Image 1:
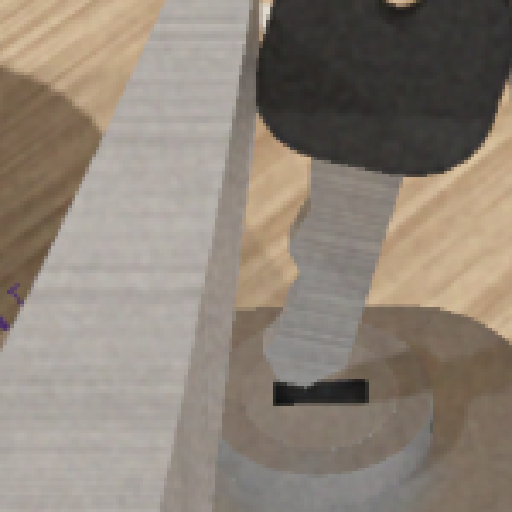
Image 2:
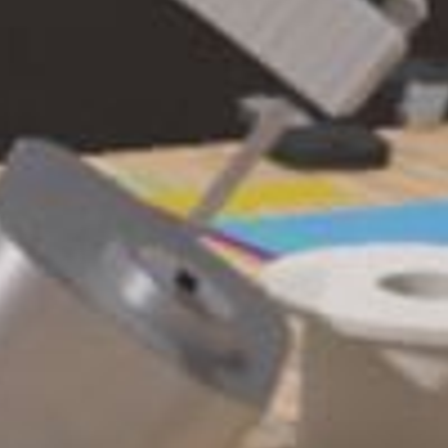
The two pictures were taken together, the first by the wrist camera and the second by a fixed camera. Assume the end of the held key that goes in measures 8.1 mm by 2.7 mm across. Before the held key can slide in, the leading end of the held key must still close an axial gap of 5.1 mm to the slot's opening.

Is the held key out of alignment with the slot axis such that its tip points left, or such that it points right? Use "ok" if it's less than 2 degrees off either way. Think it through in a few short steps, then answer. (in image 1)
Tip at (293, 373)
30 mm back along its center line: (374, 91)
If it were straight, that would be at (286, 84)
The difference has a component of 88.2 px right
At about 12.35 px/mm, that's 88.2 / 12.35 = 7.1 mm
Its tail end leans asin(7.1 / 30) = 14° that way, so its tip points left
Answer: left

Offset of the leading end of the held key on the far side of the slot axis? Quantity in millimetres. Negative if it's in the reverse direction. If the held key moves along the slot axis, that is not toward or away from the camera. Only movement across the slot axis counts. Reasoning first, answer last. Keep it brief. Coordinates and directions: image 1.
Image 1: tip at (293, 373), slot at (320, 392)
Image 2: tip at (191, 229), slot at (186, 281)
Let g be the gap along the axis, d the offset away from image 1's camera, and s the offset to the right in image 1
s ≈ -2.4 mm
In image 1 it looks 1.7 mm out along the axis: 0.74 g + 0.67 d + 0.01 s = 1.7
In image 2 it looks -3.4 mm across the axis (right is positive): 1.0 d + 0.07 s = -3.4
Solving: g = 5.3 mm, d = -3.2 mm
Answer: -3.2
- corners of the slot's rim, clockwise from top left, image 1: (273, 381), (367, 379), (368, 404), (272, 406)
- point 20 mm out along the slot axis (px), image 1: (317, 212)
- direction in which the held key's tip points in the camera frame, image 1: [-0.24, 0.88, 0.41]
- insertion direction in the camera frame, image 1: [0.00, 0.90, 0.43]
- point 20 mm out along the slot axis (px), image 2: (282, 152)
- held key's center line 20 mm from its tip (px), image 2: (281, 111)
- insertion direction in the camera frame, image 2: [-0.56, 0.76, 0.32]
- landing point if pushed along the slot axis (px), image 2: (167, 261)
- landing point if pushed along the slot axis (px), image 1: (294, 418)

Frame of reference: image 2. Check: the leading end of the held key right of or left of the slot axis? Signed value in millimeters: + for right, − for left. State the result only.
-3.4

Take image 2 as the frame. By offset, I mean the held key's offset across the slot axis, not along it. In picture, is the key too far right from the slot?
No
